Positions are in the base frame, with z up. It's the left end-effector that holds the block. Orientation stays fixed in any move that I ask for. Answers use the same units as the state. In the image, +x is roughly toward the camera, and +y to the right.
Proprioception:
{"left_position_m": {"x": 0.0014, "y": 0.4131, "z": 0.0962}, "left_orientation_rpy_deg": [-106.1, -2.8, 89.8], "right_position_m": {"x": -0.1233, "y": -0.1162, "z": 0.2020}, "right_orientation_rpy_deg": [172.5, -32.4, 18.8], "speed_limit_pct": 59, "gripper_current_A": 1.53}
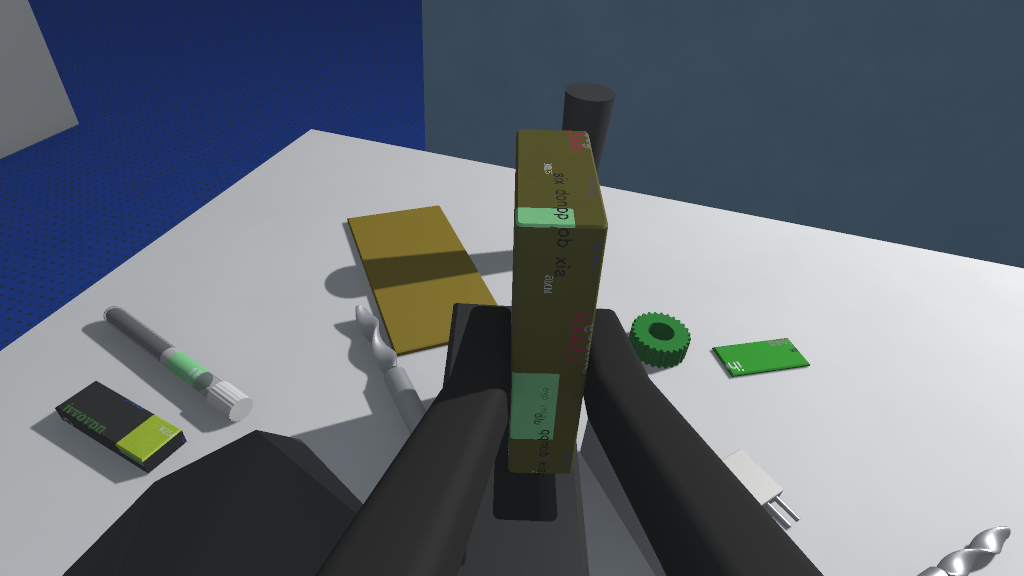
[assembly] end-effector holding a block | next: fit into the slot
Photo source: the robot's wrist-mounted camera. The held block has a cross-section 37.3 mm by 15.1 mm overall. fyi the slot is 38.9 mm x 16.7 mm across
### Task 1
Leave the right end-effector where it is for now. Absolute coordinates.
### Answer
{"x": -0.1233, "y": -0.1162, "z": 0.2020}
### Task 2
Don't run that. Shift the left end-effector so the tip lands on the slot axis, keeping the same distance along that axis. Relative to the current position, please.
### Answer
{"x": 0.0000, "y": -0.0020, "z": 0.0000}
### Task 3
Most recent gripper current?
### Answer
1.53 A
